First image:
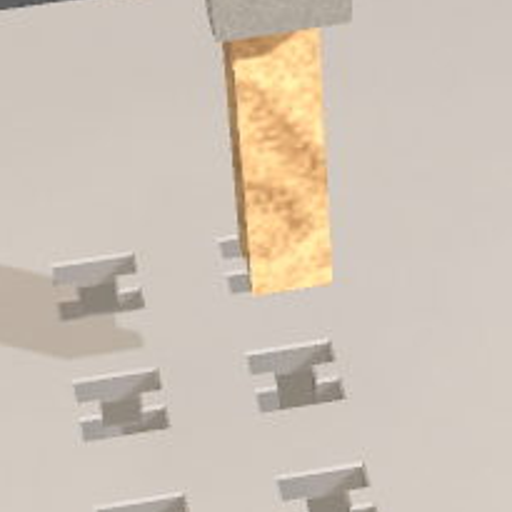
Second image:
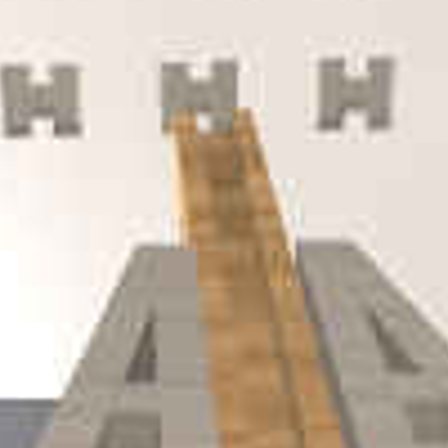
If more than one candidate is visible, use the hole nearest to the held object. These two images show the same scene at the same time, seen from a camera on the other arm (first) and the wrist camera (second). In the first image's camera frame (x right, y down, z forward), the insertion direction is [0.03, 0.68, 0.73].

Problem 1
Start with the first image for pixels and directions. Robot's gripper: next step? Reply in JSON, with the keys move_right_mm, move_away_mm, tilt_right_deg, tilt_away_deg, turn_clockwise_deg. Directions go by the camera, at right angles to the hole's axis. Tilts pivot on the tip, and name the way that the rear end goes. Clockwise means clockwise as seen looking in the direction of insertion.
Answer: {"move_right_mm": 0.1, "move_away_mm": -0.3, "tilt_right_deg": 0, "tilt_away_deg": 0, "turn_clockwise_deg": 0}
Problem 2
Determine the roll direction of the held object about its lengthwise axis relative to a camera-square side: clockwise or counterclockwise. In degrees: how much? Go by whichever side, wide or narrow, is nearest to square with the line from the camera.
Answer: Counterclockwise, 7 degrees
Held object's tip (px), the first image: (285, 265)
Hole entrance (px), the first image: (294, 375)
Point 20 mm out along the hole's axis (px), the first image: (284, 238)
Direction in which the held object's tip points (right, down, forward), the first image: [0.03, 0.69, 0.73]
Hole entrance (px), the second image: (200, 98)
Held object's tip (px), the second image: (211, 146)
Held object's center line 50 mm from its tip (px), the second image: (257, 393)
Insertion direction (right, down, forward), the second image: [0.02, -0.33, 0.94]
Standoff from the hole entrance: 16.0 mm
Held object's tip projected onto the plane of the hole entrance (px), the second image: (202, 97)
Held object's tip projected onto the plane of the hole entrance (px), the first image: (293, 373)
